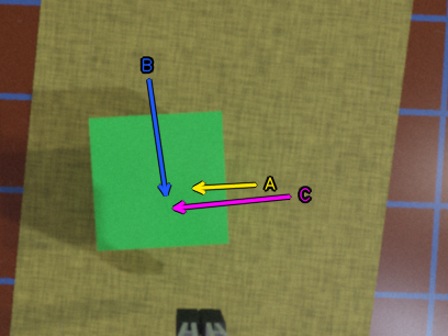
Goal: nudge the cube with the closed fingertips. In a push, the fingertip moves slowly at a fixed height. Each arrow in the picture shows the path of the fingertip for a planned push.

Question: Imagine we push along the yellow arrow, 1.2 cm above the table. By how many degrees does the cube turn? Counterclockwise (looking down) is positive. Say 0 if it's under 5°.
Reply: 0
